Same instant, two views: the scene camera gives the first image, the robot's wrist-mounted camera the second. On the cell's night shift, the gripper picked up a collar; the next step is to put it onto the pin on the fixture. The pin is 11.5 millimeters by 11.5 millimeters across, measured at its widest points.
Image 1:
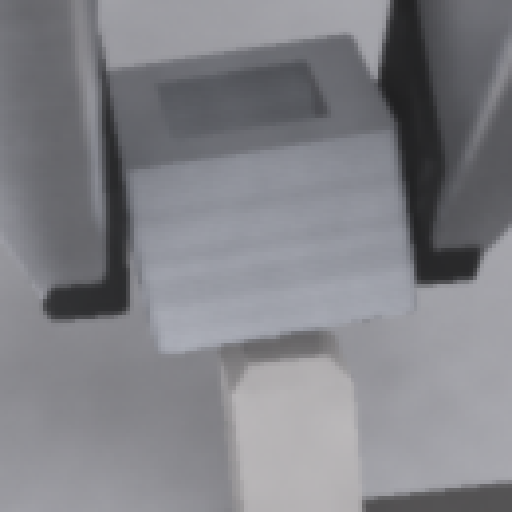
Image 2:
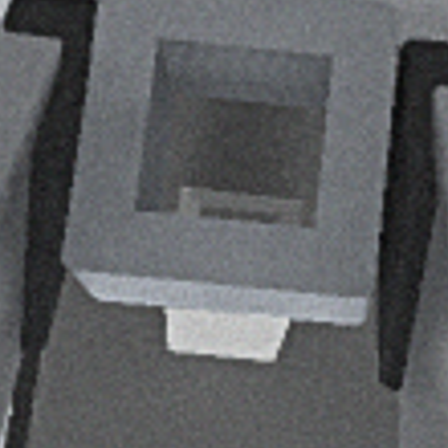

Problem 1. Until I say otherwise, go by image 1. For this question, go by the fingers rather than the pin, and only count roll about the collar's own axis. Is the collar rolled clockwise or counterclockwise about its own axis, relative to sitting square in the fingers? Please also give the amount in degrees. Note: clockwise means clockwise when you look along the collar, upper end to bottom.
0°

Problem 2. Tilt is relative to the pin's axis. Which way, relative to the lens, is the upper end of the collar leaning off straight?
Toward the lens

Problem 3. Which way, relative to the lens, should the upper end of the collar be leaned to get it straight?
Away from the lens

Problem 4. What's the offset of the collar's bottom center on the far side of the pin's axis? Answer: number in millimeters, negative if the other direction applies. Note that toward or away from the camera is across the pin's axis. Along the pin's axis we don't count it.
6

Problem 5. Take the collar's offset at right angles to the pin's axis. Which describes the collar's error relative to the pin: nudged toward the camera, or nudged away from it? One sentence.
It's nudged away from the camera.

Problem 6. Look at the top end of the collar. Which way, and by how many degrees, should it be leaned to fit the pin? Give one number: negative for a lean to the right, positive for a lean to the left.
-4°

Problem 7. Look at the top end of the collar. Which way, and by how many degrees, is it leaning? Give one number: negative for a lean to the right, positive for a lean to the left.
+4°

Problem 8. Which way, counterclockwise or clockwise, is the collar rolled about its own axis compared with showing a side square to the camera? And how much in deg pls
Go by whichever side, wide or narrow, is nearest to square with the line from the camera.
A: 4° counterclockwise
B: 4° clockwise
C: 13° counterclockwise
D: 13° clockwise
A

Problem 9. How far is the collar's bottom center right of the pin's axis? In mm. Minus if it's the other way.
-1

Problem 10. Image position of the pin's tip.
(282, 344)

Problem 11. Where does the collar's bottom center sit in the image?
(270, 279)

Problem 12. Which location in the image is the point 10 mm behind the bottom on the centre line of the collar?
(254, 179)

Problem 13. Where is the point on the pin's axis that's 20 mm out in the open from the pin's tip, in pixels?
(264, 136)

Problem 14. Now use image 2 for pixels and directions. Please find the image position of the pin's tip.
(235, 249)

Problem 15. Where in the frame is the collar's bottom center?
(244, 177)

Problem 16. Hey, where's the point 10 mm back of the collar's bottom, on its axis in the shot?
(239, 153)

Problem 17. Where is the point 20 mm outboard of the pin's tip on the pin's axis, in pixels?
(242, 200)

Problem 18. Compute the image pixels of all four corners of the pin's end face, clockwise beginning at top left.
(200, 205), (280, 214), (271, 293), (190, 284)

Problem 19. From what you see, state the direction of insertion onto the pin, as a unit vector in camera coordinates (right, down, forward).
[-0.14, 0.29, 0.95]

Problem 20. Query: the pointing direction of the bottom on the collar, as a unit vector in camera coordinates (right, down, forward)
[-0.06, 0.26, 0.96]

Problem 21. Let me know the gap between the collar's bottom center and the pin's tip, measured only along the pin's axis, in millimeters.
4

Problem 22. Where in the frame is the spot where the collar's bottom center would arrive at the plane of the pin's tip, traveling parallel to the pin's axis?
(243, 188)

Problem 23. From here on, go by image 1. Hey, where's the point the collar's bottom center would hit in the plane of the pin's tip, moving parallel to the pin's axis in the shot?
(274, 320)
